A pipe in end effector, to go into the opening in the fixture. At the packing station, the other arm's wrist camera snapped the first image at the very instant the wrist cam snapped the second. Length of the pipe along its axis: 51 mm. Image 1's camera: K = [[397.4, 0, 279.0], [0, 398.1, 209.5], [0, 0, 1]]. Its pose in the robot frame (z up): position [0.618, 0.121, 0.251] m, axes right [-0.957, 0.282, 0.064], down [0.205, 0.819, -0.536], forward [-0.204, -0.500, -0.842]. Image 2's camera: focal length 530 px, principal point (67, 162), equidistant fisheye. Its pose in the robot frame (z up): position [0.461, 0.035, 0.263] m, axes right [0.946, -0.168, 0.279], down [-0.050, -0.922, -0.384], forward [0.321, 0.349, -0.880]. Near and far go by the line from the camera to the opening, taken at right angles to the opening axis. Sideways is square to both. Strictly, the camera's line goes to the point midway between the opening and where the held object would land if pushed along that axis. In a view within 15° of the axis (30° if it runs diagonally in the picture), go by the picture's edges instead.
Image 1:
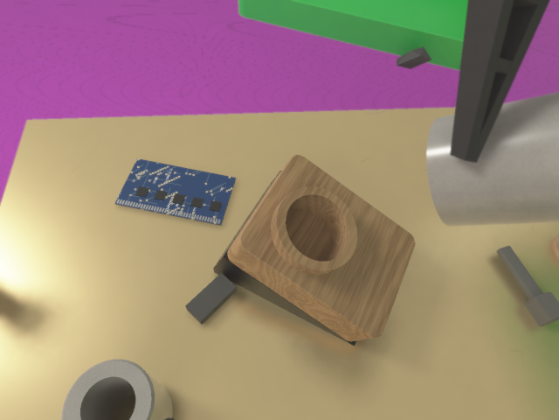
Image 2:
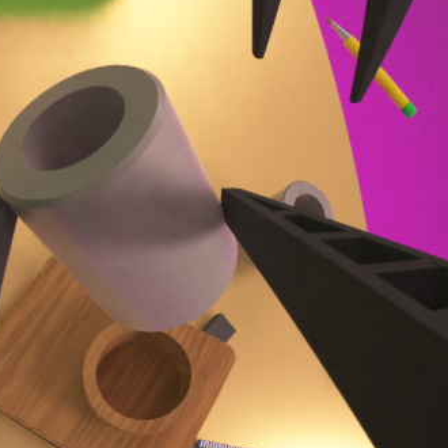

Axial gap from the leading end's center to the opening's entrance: 92.2 mm
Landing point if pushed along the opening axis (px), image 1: (330, 245)
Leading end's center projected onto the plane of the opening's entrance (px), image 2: (128, 349)
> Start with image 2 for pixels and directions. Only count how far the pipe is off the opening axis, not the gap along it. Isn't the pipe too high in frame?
Yes
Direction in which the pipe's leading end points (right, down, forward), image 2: [0.48, 0.66, 0.58]
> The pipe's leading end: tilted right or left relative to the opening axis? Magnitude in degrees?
28.5 degrees right
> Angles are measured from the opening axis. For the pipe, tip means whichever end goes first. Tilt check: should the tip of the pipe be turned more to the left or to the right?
left
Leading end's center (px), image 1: (447, 172)
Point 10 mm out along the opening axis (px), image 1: (326, 220)
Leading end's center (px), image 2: (164, 263)
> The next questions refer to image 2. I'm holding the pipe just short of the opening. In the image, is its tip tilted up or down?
Down
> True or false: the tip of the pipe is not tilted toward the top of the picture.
True
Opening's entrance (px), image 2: (144, 373)
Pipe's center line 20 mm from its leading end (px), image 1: (509, 164)
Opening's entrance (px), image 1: (318, 226)
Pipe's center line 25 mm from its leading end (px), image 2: (125, 205)
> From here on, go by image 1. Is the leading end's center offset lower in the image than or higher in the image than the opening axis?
Lower
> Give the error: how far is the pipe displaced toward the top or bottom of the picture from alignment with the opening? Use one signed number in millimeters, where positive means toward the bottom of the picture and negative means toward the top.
+12.5 mm
